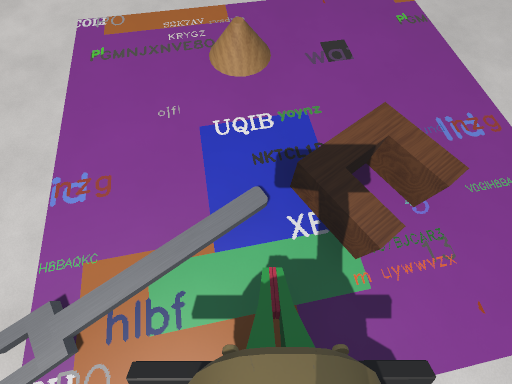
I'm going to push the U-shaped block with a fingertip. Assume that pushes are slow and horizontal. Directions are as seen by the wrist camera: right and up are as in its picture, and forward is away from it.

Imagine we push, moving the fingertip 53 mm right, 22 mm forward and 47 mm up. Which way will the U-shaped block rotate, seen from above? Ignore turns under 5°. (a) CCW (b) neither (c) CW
b

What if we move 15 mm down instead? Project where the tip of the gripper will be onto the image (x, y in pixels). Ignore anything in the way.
[272, 298]

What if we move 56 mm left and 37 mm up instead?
[165, 201]

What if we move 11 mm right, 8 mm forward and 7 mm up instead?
[290, 254]

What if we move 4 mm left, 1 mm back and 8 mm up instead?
[264, 256]

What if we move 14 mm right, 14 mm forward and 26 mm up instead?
[294, 218]
